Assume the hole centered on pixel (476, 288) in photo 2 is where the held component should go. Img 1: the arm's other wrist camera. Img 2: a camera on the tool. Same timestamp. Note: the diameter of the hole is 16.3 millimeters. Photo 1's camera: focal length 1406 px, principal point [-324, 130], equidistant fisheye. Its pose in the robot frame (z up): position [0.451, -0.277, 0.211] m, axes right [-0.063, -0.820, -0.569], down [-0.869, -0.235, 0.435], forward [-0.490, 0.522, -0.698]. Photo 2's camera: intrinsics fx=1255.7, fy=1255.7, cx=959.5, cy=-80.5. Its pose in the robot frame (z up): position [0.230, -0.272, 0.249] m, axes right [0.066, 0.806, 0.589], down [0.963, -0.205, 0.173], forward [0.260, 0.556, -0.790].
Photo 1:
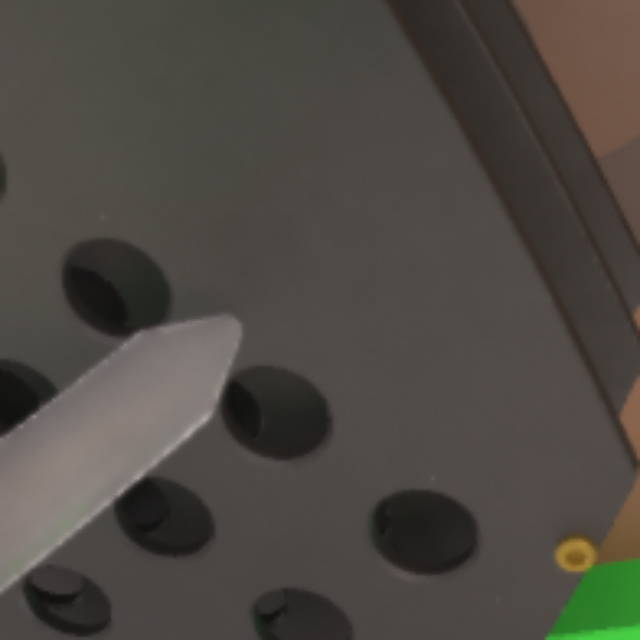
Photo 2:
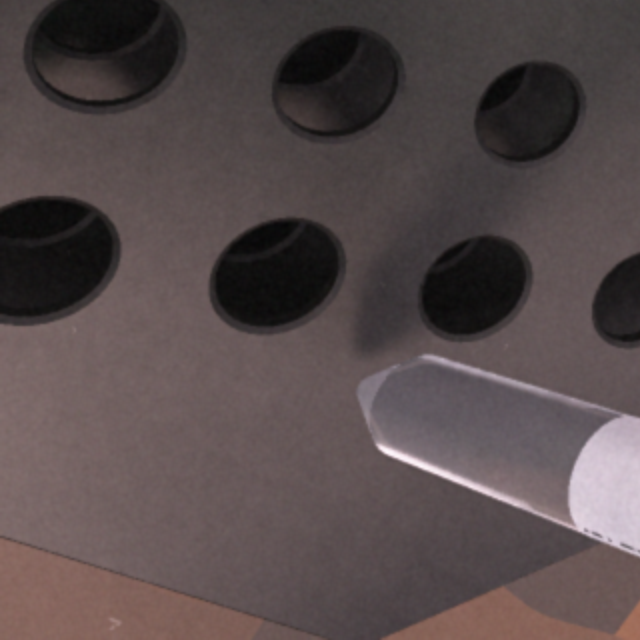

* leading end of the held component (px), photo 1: [231, 326]
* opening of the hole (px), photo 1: [113, 293]
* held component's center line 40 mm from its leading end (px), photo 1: [21, 498]
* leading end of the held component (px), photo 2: [368, 388]
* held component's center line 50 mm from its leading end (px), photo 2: [584, 465]
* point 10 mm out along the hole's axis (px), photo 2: [495, 315]
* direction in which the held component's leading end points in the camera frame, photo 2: [-0.82, 0.02, 0.57]
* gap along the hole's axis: 7.2 mm
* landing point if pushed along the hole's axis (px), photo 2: [357, 366]
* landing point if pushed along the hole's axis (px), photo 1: [246, 297]
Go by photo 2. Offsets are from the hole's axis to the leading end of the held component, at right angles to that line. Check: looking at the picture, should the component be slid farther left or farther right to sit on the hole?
Farther right
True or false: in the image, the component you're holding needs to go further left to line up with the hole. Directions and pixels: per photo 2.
False
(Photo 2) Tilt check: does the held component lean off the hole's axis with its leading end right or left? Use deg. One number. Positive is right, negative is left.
-21.3
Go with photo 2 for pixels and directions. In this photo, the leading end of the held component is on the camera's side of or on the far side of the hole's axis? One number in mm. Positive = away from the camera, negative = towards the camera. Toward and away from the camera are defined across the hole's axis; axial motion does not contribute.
0.7
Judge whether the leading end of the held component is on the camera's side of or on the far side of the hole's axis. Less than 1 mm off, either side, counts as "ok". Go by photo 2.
ok
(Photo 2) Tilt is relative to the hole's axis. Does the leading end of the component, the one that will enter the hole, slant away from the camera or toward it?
away
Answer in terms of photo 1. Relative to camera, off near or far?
Near
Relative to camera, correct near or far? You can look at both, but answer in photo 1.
Far
